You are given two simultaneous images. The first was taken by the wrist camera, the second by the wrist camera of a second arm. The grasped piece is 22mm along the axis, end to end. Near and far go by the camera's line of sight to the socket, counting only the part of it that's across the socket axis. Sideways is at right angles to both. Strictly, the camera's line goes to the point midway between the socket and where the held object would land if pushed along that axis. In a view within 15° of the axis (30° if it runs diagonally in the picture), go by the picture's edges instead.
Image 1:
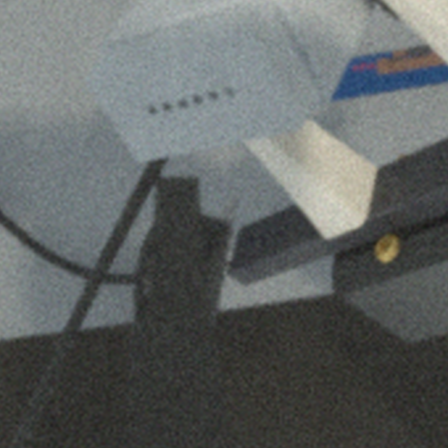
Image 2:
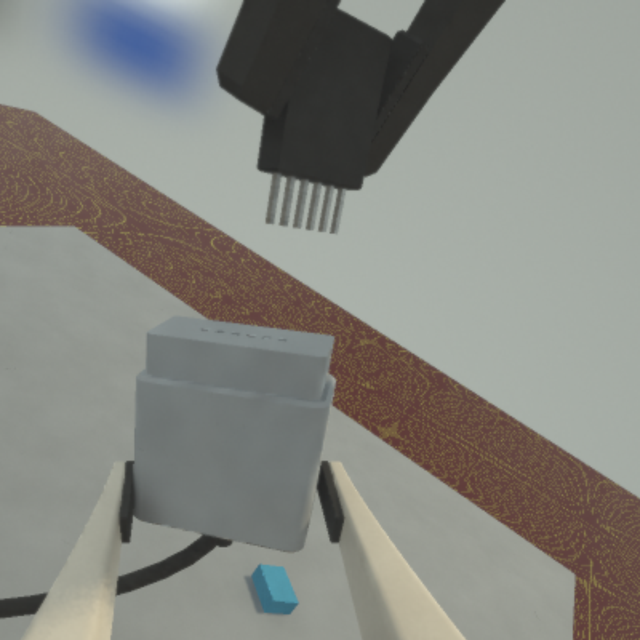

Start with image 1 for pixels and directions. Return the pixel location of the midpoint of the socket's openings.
[189, 102]

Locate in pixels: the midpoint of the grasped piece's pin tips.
[229, 238]

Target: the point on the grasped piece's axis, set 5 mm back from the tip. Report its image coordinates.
[212, 265]

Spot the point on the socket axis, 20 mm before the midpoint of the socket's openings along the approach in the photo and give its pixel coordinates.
[121, 203]

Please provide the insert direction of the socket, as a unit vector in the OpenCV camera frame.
[0.41, -0.64, 0.65]

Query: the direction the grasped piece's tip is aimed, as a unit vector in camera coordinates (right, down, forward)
[0.43, -0.57, 0.70]

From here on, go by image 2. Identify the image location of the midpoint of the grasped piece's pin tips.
[303, 229]

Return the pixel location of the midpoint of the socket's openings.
[243, 334]

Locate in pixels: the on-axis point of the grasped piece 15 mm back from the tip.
[326, 93]

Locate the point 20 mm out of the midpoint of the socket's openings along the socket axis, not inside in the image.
[257, 195]

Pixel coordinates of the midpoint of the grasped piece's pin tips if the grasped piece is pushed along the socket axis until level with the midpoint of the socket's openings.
[285, 356]

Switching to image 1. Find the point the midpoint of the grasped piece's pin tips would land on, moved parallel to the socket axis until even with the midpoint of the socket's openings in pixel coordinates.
[276, 150]

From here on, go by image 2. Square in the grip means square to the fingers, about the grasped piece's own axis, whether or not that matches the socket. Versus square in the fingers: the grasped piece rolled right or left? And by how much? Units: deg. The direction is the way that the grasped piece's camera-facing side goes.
left, 8°

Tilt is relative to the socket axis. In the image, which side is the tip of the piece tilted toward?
Left

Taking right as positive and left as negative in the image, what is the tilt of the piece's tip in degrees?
-2°

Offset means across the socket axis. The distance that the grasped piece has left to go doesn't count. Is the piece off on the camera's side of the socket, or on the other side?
the camera's side

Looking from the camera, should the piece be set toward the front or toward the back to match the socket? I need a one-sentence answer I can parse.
It should be set toward the back.

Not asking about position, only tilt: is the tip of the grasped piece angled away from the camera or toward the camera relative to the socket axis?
toward

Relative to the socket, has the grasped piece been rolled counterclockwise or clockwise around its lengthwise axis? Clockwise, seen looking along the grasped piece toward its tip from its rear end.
counterclockwise

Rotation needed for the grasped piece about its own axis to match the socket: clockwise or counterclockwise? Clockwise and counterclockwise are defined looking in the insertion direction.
clockwise

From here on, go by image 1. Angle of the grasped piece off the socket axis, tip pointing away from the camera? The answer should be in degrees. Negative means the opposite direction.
+4

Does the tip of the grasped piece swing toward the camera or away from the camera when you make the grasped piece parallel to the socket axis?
toward
